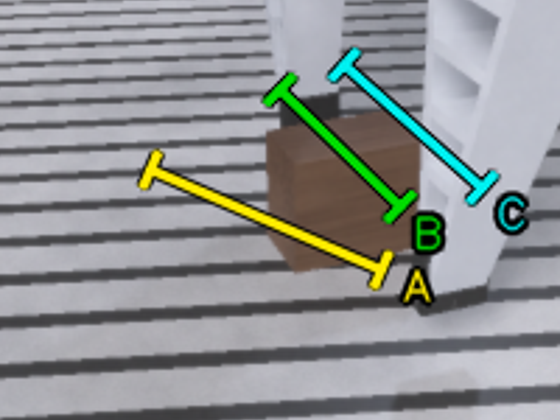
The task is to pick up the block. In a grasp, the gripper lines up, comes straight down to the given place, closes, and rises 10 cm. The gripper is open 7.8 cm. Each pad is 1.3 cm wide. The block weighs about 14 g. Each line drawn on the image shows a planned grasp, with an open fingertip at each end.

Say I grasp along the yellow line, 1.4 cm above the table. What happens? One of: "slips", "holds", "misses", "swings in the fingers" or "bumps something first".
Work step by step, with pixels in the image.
Open fingertips: (150, 169) and (381, 270)
Way in: clear.
The fingers overlap it by 1.7 cm from their tips.
They meet a corner or a slope.
That's too steep for friction to hold.
Answer: slips
